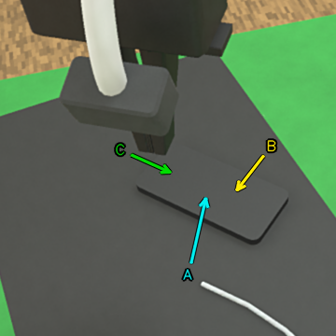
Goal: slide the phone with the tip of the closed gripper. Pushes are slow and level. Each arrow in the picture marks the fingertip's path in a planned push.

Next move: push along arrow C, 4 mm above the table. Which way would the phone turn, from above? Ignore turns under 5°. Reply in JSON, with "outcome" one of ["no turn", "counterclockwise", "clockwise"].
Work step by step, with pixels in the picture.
The push goes from (131, 155) to (169, 172).
In the picture, it goes mostly right.
The center of mass is at (211, 190).
The push's line passes through the center of mass.
Pushing right, through the center of mass, slides it with almost no turn.
Answer: {"outcome": "no turn"}
